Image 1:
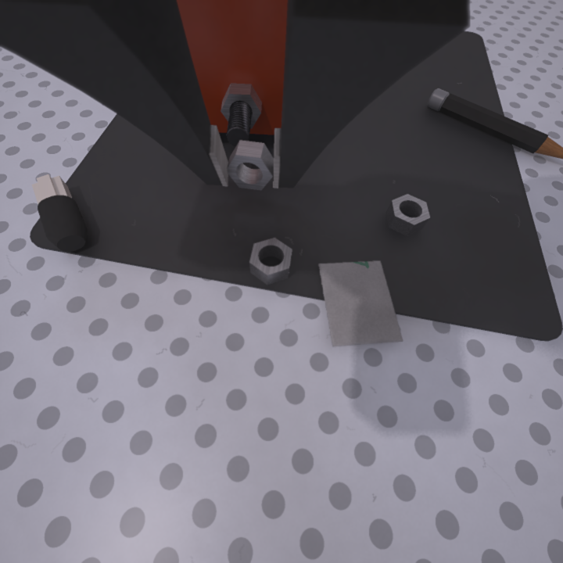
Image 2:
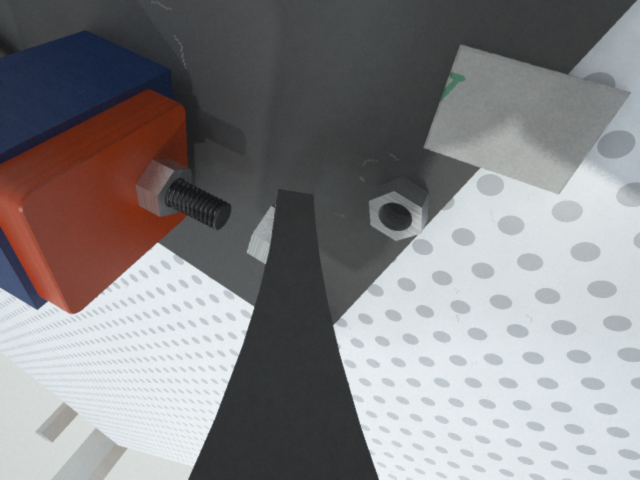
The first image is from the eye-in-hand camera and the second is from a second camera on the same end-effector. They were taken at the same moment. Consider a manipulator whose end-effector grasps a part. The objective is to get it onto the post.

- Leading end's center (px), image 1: [252, 158]
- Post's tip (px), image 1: [237, 138]
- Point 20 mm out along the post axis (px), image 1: [233, 170]
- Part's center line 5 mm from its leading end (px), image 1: [250, 167]
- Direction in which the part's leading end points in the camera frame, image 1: [0.13, -0.87, 0.48]
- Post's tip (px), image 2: [223, 217]
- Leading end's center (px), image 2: [263, 226]
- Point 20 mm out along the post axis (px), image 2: [278, 245]
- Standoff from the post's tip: 15.1 mm
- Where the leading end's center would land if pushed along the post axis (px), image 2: [220, 204]
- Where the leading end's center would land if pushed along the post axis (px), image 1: [254, 134]
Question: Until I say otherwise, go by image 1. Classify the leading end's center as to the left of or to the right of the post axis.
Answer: Right
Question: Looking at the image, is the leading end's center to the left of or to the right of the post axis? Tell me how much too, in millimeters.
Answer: Right, 7.0 mm
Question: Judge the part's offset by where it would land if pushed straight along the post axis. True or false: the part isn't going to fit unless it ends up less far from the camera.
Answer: False
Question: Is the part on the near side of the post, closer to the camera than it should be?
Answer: Yes
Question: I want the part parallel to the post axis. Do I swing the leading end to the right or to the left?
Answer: Left
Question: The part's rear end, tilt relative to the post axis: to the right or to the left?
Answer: Left
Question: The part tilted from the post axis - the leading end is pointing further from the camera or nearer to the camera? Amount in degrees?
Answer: Nearer, 1°
